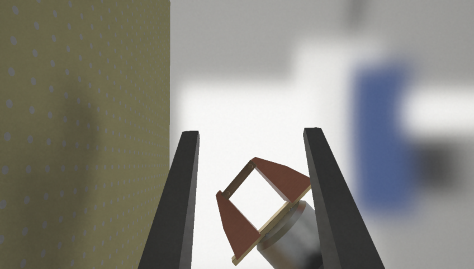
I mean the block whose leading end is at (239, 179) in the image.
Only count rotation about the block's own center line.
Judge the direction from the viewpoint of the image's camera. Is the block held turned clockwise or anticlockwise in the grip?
anticlockwise

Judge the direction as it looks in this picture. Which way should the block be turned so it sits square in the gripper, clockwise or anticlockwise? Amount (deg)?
6° clockwise

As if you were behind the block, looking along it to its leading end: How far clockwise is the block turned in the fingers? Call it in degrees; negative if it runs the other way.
6

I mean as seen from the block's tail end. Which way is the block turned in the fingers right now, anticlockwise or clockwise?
clockwise
